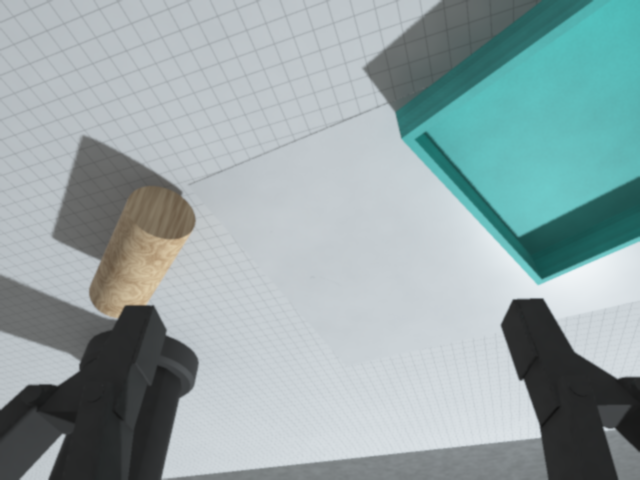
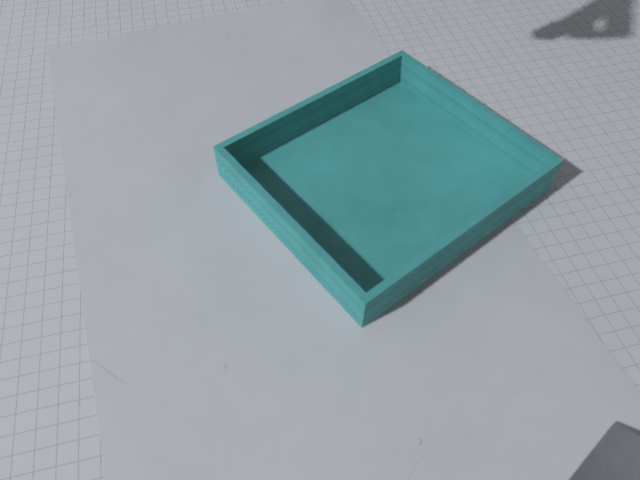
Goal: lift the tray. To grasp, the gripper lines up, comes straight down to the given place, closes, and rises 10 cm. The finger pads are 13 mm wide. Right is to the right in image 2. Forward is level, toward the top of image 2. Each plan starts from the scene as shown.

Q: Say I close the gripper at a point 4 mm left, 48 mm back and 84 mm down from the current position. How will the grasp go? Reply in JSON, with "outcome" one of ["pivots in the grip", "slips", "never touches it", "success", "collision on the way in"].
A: {"outcome": "never touches it"}

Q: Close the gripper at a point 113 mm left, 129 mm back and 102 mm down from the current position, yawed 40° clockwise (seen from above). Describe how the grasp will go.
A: A finger hits the tray on the way in.

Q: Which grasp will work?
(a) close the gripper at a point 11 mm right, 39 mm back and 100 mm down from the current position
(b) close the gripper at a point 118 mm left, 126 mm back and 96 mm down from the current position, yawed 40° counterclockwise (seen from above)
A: (a)

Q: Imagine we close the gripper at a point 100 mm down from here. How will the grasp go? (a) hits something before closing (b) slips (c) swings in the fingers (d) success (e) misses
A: d

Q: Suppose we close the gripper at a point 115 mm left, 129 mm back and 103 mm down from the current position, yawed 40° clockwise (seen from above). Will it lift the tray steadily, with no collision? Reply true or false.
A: false

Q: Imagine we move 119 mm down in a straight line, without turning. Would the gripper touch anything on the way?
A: Yes

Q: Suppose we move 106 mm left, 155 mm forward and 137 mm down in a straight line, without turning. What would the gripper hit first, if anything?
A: The table
